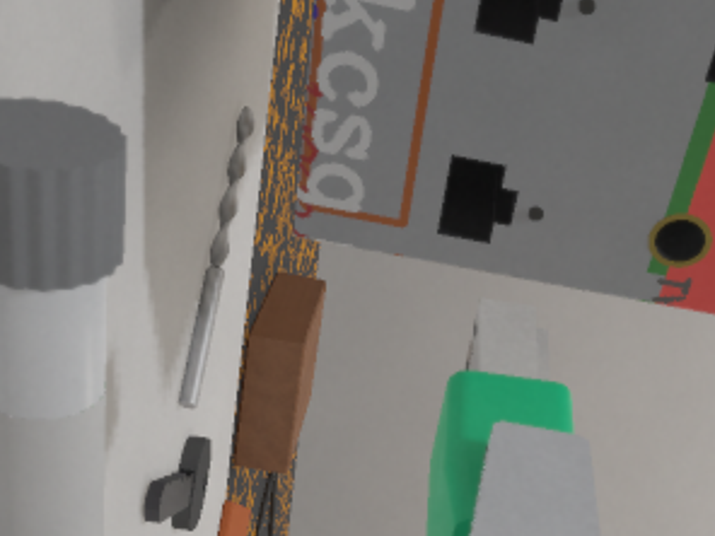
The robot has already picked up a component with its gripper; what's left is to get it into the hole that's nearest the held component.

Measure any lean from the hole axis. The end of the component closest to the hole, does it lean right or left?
It leans left.
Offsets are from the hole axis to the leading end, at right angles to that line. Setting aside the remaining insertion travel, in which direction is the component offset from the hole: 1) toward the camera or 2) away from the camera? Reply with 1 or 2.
2
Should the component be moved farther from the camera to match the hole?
No
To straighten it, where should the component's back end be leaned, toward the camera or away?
It should be leaned toward the camera.
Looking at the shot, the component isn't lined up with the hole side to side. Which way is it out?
Right
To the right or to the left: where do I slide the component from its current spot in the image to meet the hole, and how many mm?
To the left, 5.0 mm
